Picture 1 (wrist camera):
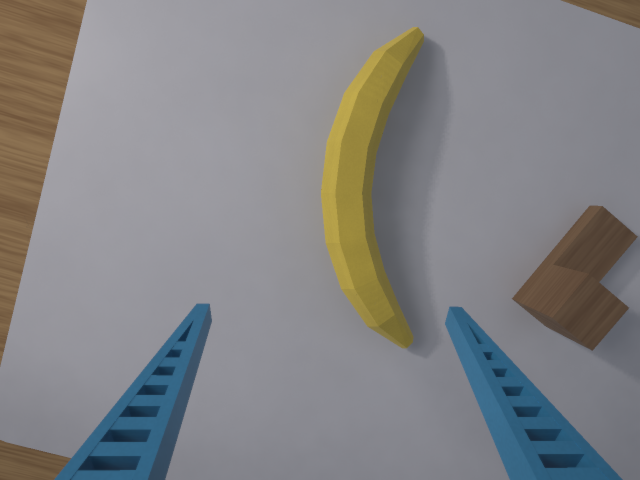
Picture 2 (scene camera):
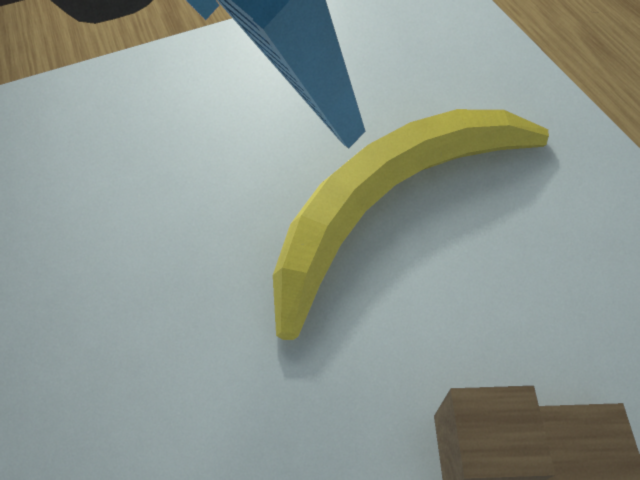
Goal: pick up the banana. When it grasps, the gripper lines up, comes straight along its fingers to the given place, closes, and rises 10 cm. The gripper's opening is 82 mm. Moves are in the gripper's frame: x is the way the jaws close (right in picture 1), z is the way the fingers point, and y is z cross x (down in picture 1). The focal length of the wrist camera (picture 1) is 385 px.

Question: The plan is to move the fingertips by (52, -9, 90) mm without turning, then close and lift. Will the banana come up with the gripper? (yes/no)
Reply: no

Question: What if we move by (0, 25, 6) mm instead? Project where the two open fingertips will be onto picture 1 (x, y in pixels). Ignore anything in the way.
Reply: (220, 350) and (429, 352)

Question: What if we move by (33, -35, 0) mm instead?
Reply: (311, 225) and (576, 231)
